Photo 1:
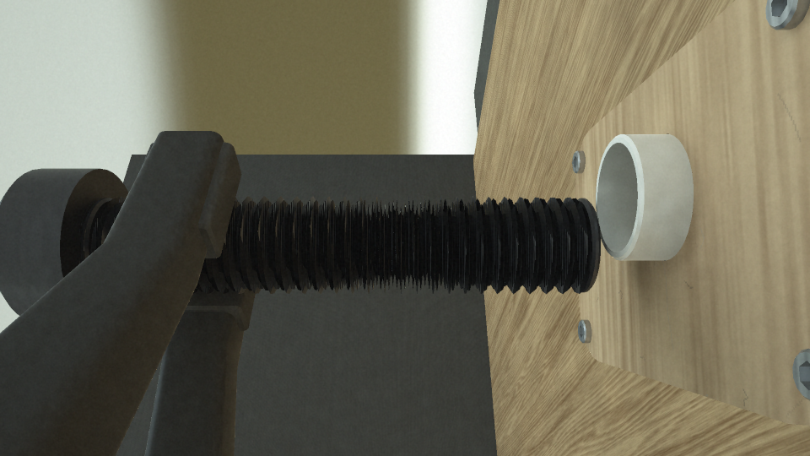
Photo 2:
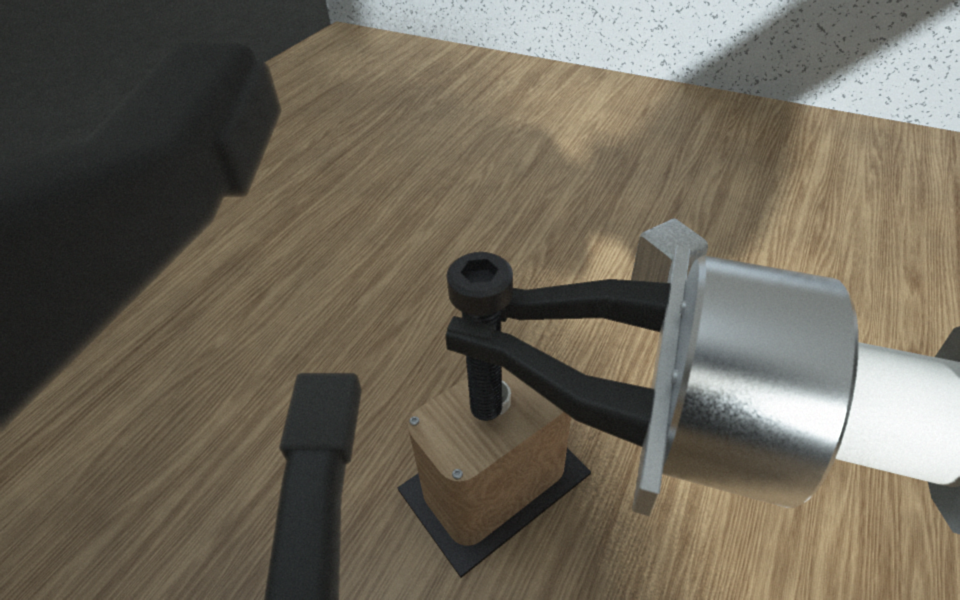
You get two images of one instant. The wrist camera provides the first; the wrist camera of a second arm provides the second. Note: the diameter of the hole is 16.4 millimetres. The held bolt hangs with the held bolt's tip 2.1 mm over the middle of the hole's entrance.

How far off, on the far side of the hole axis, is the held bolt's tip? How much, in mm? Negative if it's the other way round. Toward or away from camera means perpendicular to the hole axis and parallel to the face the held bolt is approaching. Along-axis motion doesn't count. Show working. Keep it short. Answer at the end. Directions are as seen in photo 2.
Photo 2: tip at (486, 407), hole at (491, 392)
Photo 1: tip at (585, 245), hole at (615, 197)
Let g be the gap along the axis, d the offset away from photo 2's camera, and s the offset to the right in photo 2
s ≈ -3.1 mm
In photo 2 it looks -7.1 mm out along the axis: 0.58 g + 0.81 d + 0.01 s = -7.1
In photo 1 it looks 4.4 mm out along the axis: 0.94 g - 0.15 d - 0.31 s = 4.4
Solving: g = 2.0 mm, d = -10.2 mm
Final answer: -10.2
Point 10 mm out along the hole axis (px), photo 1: (548, 197)
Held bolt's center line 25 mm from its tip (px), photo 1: (432, 245)
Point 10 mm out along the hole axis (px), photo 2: (491, 380)
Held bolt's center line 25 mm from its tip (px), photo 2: (484, 376)
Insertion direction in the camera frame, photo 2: [0.04, 0.70, 0.71]
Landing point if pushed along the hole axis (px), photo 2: (486, 410)
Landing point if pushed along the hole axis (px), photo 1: (598, 245)
